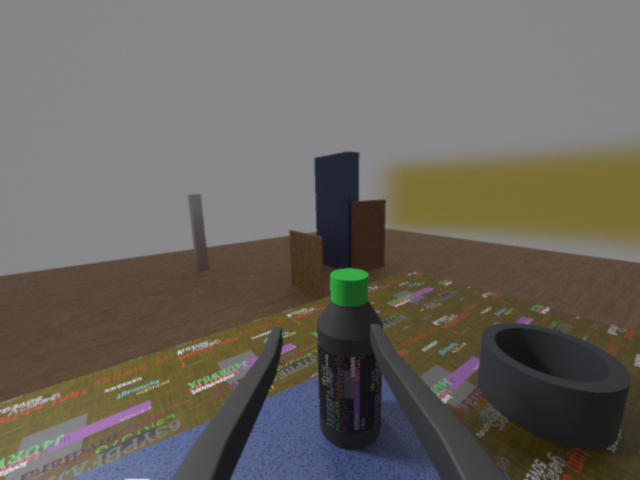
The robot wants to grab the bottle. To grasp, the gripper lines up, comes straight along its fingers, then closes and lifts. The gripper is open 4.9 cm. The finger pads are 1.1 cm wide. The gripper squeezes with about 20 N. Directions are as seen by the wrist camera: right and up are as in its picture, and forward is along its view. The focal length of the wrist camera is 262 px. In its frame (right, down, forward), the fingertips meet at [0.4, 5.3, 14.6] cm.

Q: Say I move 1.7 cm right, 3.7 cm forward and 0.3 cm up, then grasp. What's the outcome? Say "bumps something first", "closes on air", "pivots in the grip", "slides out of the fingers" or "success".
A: slides out of the fingers

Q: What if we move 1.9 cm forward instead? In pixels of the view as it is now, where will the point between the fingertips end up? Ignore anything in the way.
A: [325, 324]

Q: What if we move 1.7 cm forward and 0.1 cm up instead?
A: [325, 323]

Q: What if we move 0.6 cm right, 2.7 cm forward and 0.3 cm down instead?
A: [334, 324]

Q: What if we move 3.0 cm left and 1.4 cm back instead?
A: [267, 344]
